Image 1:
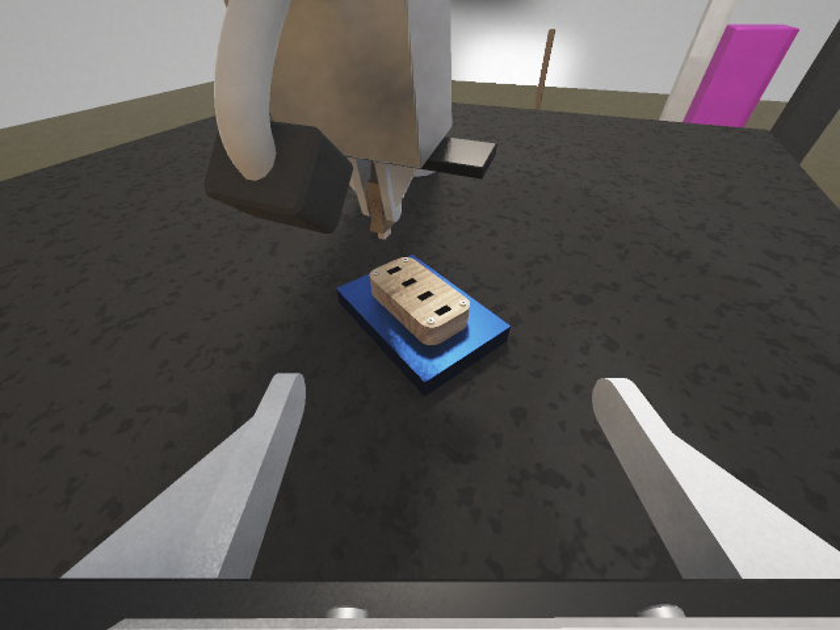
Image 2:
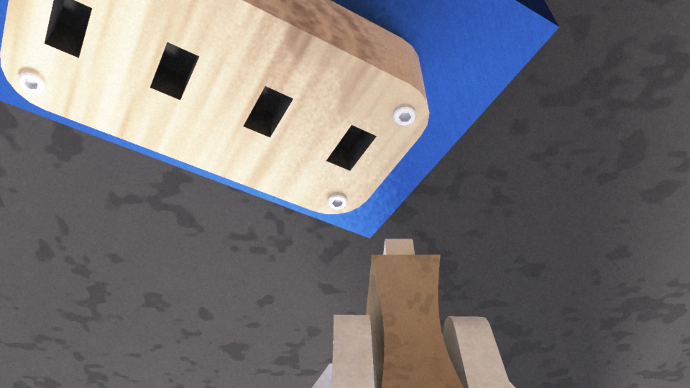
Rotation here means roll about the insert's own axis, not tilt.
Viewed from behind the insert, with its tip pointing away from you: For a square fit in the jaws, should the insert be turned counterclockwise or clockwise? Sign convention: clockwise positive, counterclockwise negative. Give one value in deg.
0
